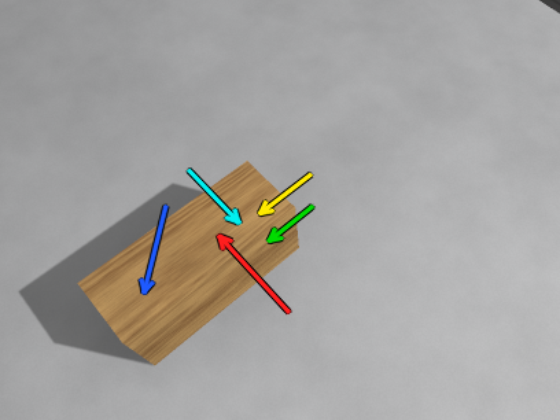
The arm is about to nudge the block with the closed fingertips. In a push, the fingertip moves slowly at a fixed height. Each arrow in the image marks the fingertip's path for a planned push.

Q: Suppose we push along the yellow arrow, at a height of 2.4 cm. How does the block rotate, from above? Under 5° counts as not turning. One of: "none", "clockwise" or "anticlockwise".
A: none
